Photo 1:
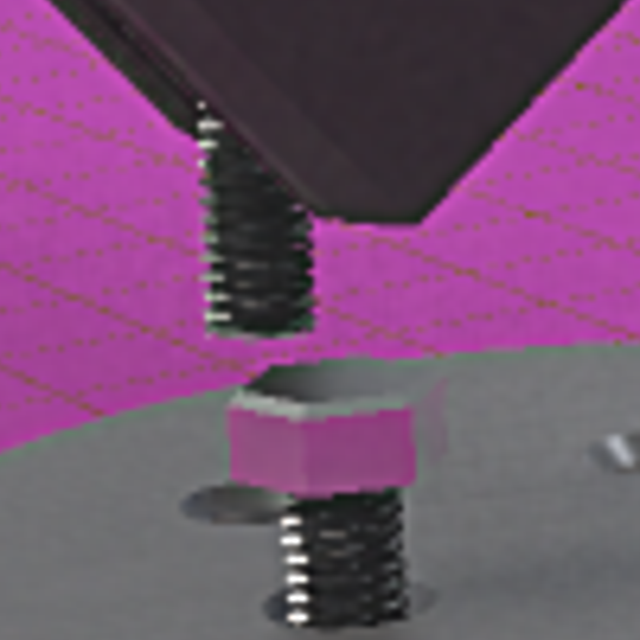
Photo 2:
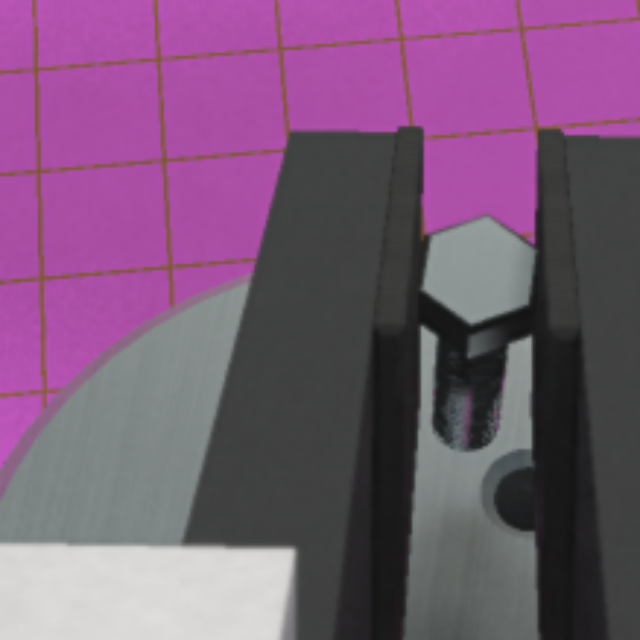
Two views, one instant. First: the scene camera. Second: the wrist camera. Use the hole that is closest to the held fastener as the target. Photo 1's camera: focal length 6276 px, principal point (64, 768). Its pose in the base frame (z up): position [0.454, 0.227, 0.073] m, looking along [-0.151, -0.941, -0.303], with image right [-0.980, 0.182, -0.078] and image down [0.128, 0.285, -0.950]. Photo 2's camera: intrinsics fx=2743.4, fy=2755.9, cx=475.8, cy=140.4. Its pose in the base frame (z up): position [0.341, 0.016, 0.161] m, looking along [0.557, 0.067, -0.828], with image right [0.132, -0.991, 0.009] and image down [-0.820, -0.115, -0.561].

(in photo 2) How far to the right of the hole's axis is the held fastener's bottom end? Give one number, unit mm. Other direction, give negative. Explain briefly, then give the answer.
Bottom at (465, 421), hole at (529, 493)
Gap along the axis ≈ 7.0 mm
Pushed straight in, it lands at (465, 479)
Its miss has a component of 65.2 px to the left
Scale that way ≈ 17.01 px/mm
Offset = 65.2 / 17.01 = 3.8 mm
Final answer: -3.8
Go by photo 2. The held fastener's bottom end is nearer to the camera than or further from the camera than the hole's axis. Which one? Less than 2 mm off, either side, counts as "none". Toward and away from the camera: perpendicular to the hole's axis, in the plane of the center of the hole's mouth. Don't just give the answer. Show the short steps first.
Photo 2: bottom at (465, 421), hole at (529, 493)
Photo 1: bottom at (260, 330), hole at (261, 501)
Let g be the gap along the axis, d the offset away from photo 2's camera, and s the offset to the right in photo 2
s ≈ -3.8 mm
In photo 2 it looks 3.8 mm out along the axis: 0.45 g + 0.89 d + 0.02 s = 3.8
In photo 1 it looks 5.8 mm out along the axis: 0.96 g - 0.08 d + 0.25 s = 5.8
Solving: g = 7.1 mm, d = 0.8 mm
Final answer: none
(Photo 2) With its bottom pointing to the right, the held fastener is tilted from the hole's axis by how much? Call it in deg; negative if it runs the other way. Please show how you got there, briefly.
Bottom at (465, 421)
10 mm back along its center line: (473, 341)
If it were straight, that would be at (466, 332)
The difference has a component of 6.4 px to the right
At about 18.63 px/mm, that's 6.4 / 18.63 = 0.3 mm
Its top leans asin(0.3 / 10) = 2° that way, so its bottom points to the left
Final answer: -2
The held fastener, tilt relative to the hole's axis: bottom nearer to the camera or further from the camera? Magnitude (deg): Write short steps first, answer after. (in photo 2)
Bottom at (465, 421)
10 mm back along its center line: (473, 341)
If it were straight, that would be at (466, 332)
The difference has a component of 8.5 px nearer to the camera
At about 16.25 px/mm, that's 8.5 / 16.25 = 0.5 mm
Its top leans asin(0.5 / 10) = 3° that way, so its bottom points further from the camera
Final answer: Further, 3°
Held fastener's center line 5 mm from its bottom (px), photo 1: (256, 183)
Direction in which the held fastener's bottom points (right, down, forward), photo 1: [0.04, 0.97, 0.26]
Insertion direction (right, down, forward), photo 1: [0.08, 0.95, 0.30]
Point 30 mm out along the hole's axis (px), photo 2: (545, 216)
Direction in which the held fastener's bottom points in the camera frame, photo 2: [-0.04, 0.51, 0.86]
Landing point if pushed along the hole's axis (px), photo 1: (275, 530)
